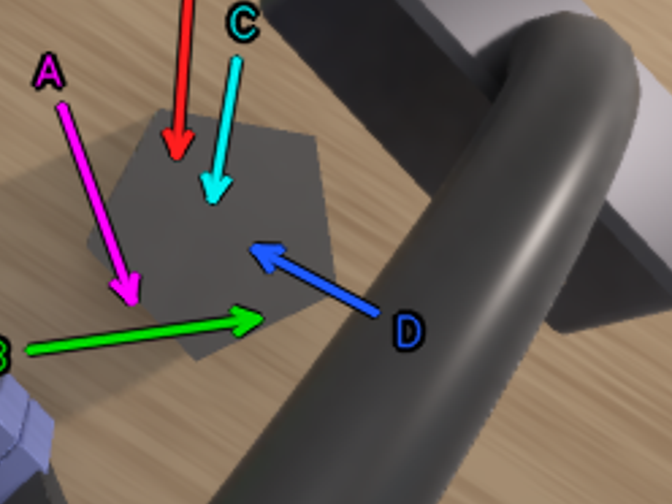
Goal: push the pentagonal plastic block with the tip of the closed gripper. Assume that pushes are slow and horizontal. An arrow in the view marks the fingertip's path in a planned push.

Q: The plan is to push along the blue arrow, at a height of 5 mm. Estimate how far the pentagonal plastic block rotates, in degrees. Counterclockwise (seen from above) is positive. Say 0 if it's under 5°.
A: 0
